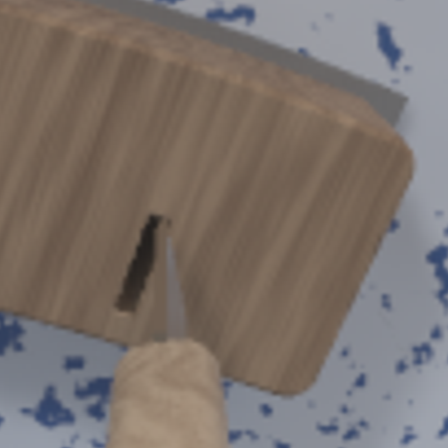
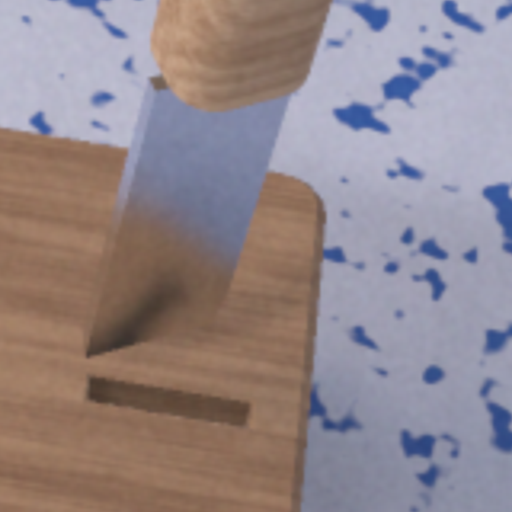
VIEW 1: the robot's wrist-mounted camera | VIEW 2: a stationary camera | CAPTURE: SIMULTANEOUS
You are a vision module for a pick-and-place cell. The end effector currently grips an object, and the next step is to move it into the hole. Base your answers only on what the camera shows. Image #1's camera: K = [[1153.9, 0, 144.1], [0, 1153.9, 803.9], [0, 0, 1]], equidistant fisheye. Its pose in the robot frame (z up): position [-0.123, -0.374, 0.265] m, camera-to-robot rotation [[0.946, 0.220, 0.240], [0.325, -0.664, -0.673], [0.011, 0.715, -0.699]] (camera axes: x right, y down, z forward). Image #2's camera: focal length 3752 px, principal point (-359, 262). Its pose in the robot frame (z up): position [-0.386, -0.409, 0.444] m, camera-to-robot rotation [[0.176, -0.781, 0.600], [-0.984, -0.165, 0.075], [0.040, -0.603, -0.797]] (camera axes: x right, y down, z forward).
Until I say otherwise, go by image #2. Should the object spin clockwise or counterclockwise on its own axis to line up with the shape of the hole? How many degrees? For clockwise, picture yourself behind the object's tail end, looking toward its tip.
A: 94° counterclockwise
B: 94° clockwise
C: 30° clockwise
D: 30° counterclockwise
C

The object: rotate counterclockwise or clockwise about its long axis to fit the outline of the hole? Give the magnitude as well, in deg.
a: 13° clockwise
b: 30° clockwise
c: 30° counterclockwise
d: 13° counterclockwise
b

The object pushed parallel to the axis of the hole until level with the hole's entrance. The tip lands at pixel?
(139, 366)

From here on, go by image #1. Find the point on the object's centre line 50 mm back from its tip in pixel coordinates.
(171, 372)

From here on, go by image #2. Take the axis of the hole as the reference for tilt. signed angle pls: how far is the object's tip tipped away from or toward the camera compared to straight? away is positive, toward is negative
+2°

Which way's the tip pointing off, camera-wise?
Away from the camera.

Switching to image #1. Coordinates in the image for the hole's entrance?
(141, 266)

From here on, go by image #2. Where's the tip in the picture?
(147, 337)

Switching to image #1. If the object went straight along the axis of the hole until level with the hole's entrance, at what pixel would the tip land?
(171, 253)

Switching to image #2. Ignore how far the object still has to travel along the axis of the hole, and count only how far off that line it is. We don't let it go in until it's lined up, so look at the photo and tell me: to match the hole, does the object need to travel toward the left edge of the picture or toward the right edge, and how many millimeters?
Toward the right edge, 4.8 mm

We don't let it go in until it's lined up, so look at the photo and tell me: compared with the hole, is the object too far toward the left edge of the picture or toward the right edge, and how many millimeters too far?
Toward the left edge, 4.8 mm

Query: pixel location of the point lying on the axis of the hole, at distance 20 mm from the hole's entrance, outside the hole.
(194, 308)

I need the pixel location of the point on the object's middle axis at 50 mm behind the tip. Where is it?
(216, 100)

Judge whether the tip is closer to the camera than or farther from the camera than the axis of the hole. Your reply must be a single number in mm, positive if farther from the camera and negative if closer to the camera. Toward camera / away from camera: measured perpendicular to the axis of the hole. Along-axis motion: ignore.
3.9

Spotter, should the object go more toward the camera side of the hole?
Yes

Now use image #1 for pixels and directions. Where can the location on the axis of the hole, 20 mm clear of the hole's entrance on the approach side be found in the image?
(142, 301)

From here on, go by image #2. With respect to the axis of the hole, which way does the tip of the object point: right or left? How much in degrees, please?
left, 1°

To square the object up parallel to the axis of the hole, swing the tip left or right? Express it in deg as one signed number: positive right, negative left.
1

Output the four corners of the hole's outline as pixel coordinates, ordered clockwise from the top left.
(91, 373), (252, 400), (250, 426), (87, 398)

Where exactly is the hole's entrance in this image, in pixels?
(170, 399)

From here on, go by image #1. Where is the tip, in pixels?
(172, 263)
